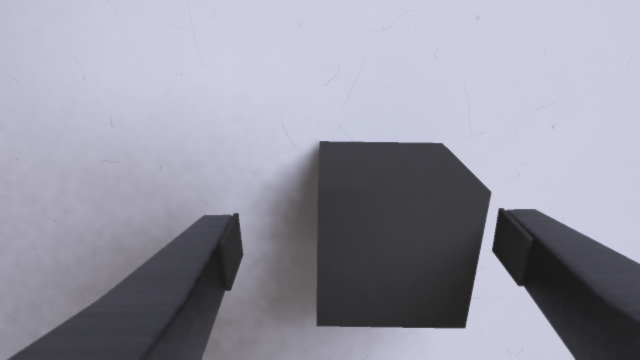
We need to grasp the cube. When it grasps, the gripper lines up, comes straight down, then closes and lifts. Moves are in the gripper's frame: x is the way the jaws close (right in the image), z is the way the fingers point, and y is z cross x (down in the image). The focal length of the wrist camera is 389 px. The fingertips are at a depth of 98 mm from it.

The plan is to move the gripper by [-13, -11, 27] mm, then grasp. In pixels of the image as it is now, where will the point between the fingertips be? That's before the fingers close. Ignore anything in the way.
[315, 157]

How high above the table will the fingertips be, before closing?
10 mm

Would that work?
No

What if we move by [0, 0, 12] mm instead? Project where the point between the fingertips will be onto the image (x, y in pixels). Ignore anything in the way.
[362, 211]
